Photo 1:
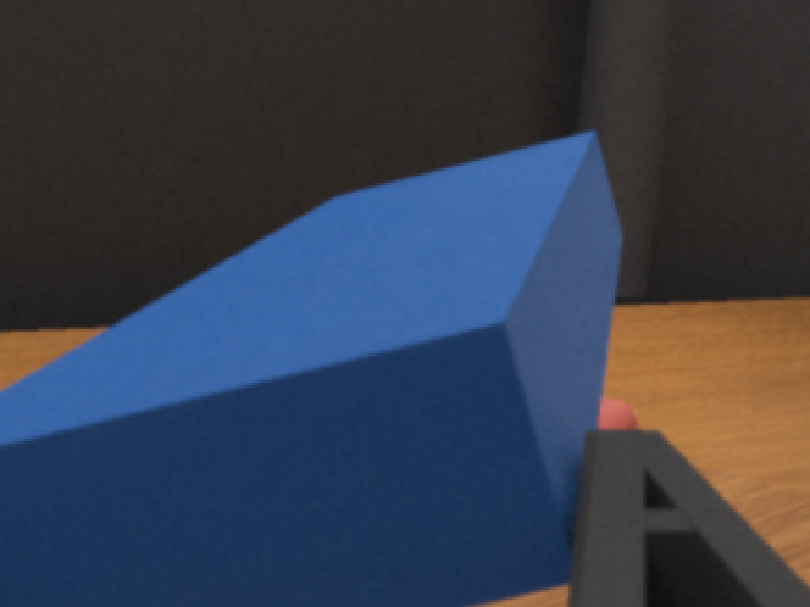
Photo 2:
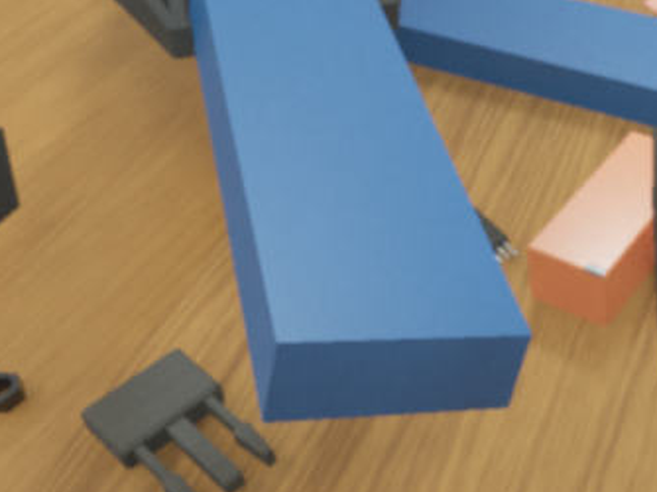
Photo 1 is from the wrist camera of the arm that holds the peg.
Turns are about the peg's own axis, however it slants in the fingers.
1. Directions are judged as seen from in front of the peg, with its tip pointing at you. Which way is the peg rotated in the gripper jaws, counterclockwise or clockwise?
clockwise
